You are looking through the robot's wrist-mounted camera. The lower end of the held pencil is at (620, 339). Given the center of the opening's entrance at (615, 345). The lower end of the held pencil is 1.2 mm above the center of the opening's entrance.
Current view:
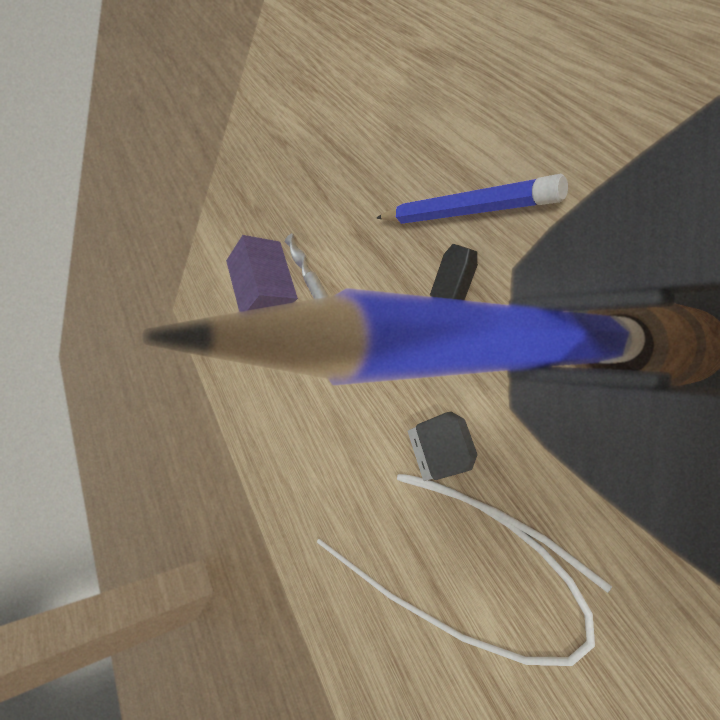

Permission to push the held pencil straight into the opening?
Yes. It's lined up and straight, so guide it straight in.
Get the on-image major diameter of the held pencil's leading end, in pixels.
40
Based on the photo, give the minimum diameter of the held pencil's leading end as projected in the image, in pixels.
36
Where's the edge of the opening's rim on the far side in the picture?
(581, 345)
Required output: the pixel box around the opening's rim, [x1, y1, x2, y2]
[582, 313, 652, 377]
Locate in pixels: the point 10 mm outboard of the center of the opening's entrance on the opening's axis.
(600, 345)
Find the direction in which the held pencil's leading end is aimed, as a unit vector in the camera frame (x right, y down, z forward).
[0.75, -0.03, 0.66]
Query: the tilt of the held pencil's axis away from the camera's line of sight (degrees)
17.5
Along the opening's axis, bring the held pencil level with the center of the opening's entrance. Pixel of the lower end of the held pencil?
(622, 339)
